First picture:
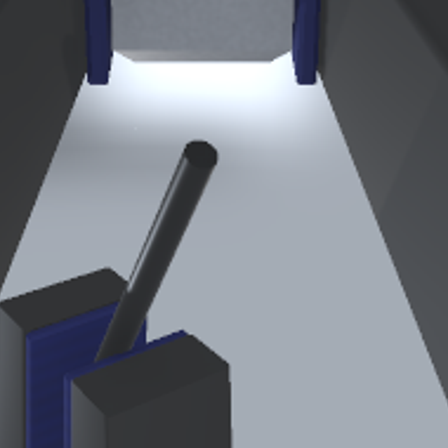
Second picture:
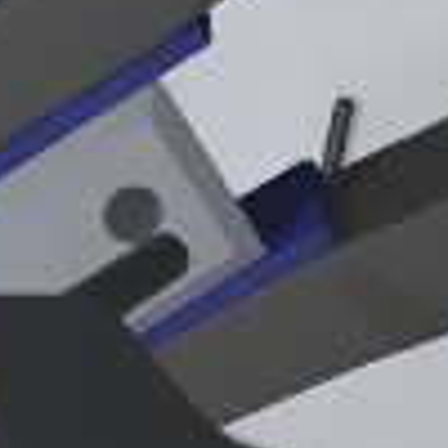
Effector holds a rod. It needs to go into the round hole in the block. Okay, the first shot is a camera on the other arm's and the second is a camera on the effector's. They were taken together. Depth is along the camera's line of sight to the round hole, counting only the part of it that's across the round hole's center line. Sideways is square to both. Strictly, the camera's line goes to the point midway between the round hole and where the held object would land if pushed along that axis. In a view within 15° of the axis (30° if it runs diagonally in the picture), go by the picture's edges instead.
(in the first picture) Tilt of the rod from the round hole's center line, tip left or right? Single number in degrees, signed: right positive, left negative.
+16
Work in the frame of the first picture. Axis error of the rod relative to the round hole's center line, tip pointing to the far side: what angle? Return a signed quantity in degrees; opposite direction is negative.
-26
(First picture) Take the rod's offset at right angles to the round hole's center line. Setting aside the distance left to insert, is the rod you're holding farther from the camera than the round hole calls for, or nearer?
Nearer
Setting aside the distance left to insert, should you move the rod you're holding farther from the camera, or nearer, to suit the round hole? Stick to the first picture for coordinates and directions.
Farther
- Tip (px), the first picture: (201, 154)
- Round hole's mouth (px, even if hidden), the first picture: (194, 45)
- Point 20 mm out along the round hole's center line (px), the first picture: (194, 209)
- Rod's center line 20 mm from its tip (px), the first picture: (157, 252)
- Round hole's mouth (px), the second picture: (133, 214)
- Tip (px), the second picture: (165, 257)
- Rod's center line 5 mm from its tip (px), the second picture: (140, 274)
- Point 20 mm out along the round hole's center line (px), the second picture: (160, 285)
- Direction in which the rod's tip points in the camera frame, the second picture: [0.53, -0.36, 0.77]
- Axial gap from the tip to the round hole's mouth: 13 mm
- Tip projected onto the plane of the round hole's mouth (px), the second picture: (148, 215)
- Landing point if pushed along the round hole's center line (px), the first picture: (201, 48)
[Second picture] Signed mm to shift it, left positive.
1 mm
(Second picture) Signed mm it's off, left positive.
-1 mm
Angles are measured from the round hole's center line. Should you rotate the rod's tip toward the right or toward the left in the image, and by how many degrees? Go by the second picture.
Toward the left, 28°
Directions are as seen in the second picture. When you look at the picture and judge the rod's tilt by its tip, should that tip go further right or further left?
The tip should go further left.
